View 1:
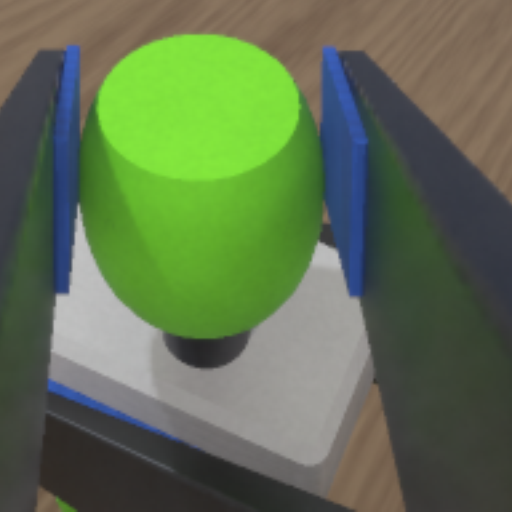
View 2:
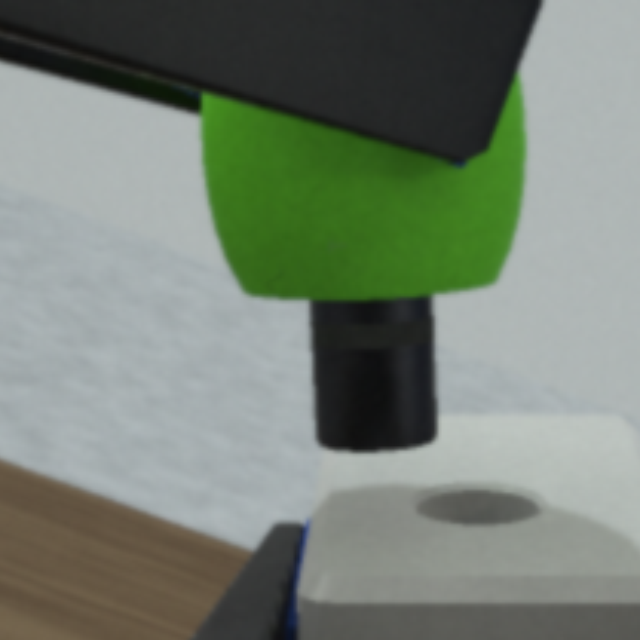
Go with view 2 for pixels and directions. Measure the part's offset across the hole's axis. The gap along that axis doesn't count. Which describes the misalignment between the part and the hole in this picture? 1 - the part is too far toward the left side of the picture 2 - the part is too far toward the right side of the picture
1
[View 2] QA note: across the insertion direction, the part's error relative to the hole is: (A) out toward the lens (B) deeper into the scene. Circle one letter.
A
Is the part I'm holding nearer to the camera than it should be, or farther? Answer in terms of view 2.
It's nearer than it should be.
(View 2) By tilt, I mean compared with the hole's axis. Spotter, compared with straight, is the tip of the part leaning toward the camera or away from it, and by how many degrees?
Toward the camera, 6°
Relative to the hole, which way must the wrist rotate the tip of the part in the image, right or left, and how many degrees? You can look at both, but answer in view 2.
Left, 2 degrees
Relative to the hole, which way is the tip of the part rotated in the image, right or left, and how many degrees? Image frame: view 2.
Right, 2 degrees
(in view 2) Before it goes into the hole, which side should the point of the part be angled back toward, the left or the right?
It should be angled back toward the left.
